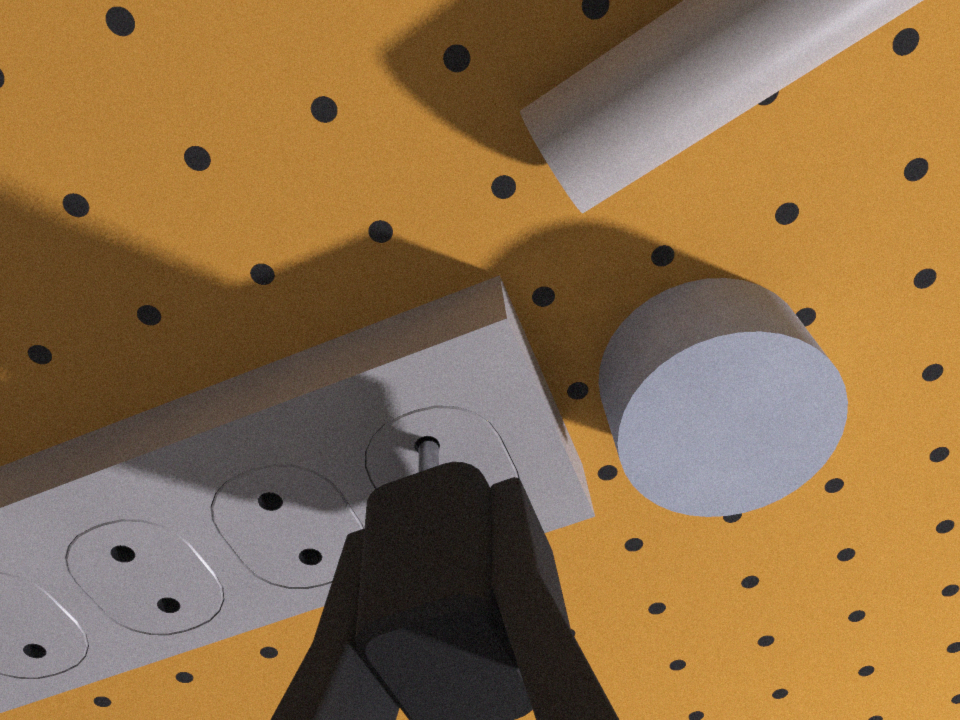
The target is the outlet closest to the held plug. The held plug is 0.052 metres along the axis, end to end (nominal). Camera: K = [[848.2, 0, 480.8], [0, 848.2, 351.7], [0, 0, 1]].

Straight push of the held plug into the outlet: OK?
Yes. It's lined up and straight, so push it straight in.
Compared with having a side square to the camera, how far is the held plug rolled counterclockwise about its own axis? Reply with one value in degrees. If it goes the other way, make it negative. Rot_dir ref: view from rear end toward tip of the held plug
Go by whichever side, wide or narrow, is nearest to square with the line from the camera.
21
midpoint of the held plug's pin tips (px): (445, 478)
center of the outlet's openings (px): (444, 476)
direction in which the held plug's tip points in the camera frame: [-0.06, -0.53, 0.85]
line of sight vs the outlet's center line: 40°
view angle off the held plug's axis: 40°
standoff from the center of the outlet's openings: 0 mm
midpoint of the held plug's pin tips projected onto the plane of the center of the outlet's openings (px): (445, 477)
